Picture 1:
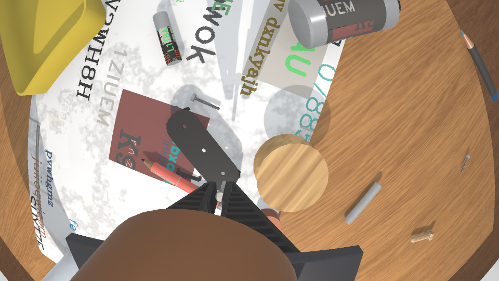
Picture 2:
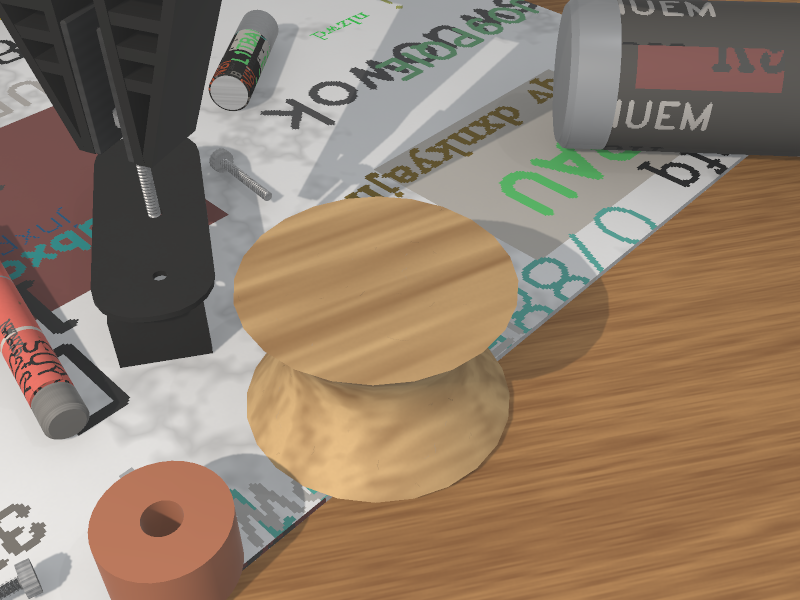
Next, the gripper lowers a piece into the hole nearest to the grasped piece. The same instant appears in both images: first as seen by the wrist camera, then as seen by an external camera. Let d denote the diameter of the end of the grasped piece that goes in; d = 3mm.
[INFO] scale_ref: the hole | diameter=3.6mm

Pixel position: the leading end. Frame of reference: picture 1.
[224, 182]
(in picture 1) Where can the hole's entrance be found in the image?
[222, 173]
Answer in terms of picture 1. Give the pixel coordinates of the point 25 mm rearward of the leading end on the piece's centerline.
[220, 195]
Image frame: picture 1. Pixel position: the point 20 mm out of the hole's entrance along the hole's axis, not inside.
[220, 182]
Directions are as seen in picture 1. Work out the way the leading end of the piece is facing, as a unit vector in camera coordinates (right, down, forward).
[-0.01, -0.19, 0.98]
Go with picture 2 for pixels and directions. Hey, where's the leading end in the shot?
[154, 214]
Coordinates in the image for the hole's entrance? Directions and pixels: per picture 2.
[159, 275]
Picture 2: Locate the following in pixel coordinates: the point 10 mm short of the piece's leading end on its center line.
[145, 177]
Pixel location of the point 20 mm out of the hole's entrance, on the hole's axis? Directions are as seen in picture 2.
[144, 209]
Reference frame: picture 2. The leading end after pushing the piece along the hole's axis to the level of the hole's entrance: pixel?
[168, 278]
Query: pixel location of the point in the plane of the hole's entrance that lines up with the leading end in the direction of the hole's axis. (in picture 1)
[226, 173]
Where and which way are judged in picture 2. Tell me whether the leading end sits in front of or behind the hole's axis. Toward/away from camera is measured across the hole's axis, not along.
In front
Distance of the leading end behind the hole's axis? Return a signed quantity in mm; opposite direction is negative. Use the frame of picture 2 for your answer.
-2.0
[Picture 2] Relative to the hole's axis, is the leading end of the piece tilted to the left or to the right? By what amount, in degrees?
Right, 1°
